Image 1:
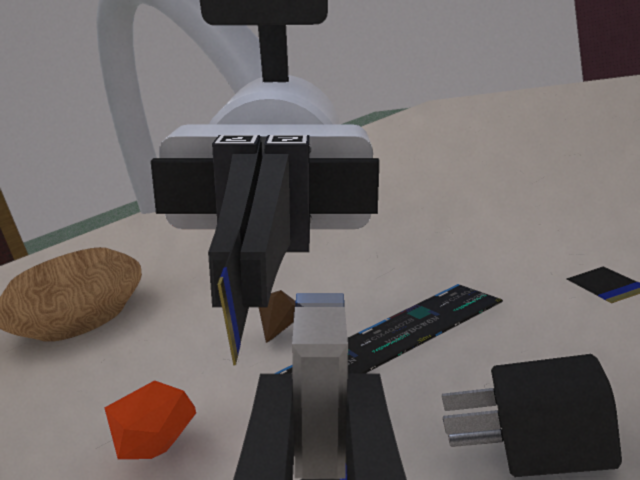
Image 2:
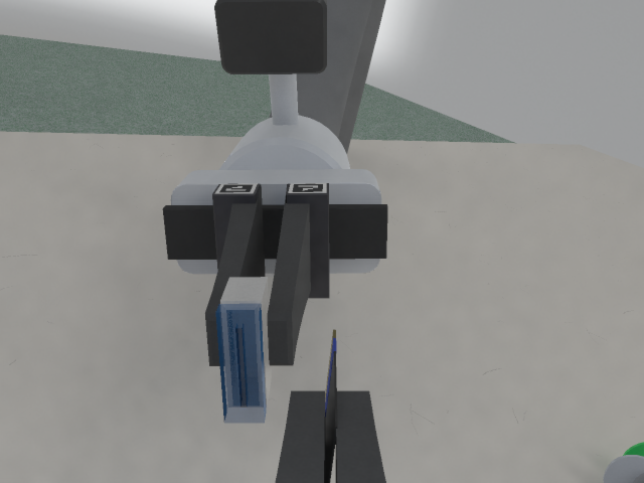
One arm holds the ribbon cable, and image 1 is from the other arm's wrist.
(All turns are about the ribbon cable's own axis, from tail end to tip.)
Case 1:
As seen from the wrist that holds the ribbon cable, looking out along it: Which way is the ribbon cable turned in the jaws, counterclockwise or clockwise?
clockwise

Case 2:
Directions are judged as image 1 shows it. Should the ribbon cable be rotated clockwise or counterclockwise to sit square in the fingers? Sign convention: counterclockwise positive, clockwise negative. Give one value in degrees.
-6

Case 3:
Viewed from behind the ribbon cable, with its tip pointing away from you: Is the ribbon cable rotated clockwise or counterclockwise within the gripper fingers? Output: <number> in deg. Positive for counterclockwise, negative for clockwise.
-6
